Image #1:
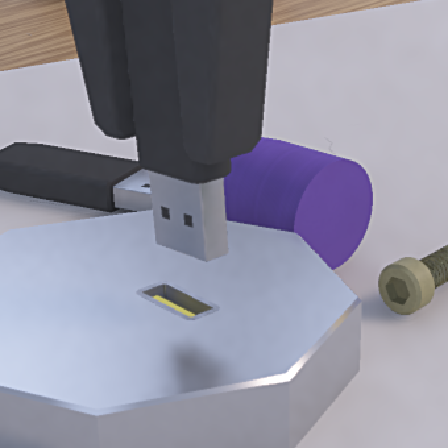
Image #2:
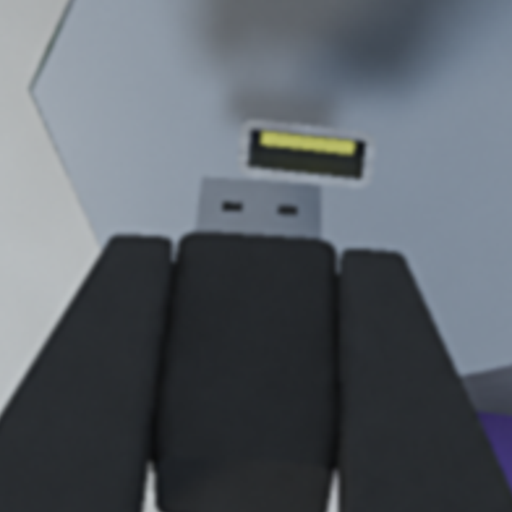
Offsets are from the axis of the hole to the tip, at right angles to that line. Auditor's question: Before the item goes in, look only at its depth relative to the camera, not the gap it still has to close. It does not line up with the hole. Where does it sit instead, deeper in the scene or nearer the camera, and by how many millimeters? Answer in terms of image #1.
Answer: Nearer the camera, 2.8 mm
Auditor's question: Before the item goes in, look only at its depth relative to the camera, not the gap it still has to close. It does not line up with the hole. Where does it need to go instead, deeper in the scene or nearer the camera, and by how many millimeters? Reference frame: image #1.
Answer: Deeper in the scene, 2.8 mm
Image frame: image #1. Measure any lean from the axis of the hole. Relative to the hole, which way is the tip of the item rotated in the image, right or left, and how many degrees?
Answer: Right, 2 degrees
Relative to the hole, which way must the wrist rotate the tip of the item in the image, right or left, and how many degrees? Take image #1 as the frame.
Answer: Left, 2 degrees
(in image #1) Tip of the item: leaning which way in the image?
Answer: Right
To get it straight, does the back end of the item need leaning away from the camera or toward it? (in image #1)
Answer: Toward the camera
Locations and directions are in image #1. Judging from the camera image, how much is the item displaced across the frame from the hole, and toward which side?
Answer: 2.6 mm toward the right
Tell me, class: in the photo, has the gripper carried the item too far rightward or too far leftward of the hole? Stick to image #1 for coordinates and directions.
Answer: It has carried it too far rightward.
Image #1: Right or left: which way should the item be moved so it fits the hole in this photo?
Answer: left
